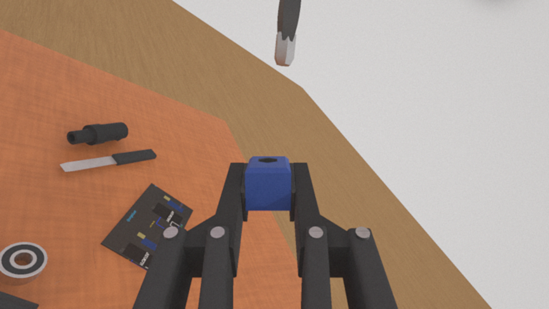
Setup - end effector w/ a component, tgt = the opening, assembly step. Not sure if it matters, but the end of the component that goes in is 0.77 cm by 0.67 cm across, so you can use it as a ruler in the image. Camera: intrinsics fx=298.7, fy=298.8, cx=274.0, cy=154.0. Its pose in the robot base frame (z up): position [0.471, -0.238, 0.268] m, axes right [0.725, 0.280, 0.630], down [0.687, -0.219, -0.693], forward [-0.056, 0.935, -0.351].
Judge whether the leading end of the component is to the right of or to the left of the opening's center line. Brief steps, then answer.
Tip at (283, 65), opening at (267, 160)
Gap along the axis ≈ 38.6 mm
Pushed straight in, it lands at (282, 166)
Its miss has a component of 14.8 px right
Scale that way ≈ 2.42 px/mm
Offset = 14.8 / 2.42 = 6.1 mm
Final answer: right
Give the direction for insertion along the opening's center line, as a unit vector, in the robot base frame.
[0.66, 0.00, -0.75]
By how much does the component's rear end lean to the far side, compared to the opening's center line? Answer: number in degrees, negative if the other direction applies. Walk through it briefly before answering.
If it were straight, the component would be seen about 93° from end-on
It's seen about 102° from end-on
Its rear end leans 102 - 93 = 9° to the far side, so its tip points to the near side
Final answer: 9
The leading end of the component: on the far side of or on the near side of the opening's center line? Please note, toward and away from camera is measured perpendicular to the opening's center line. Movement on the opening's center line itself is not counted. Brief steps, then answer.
Tip at (283, 65), opening at (267, 160)
Gap along the axis ≈ 38.6 mm
Pushed straight in, it lands at (282, 166)
Its miss has a component of 6.2 px to the near side
Scale that way ≈ 0.62 px/mm
Offset = 6.2 / 0.62 = 10.0 mm
Final answer: near side
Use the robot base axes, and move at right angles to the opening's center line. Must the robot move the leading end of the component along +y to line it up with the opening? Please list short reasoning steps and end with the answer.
Move right ≈ -6.1 mm, along [0.72, 0.28, 0.63]
Move to the far side ≈ 10.0 mm, along [-0.21, 0.96, -0.18]
y: -6.1 × 0.28 + 10.0 × 0.96 = 7.9 mm
Final answer: yes
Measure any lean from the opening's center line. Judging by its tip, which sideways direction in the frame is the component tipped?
Left
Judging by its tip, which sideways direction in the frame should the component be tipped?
Right
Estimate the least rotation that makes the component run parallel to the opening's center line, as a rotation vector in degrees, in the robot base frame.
[7, -3, 6]
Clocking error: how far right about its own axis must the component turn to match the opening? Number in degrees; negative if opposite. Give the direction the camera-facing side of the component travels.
-11
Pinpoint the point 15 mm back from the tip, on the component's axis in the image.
(287, 23)
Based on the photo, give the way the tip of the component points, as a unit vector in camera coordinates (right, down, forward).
[-0.10, 0.99, 0.08]
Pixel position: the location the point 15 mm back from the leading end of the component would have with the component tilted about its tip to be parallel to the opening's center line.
(283, 21)
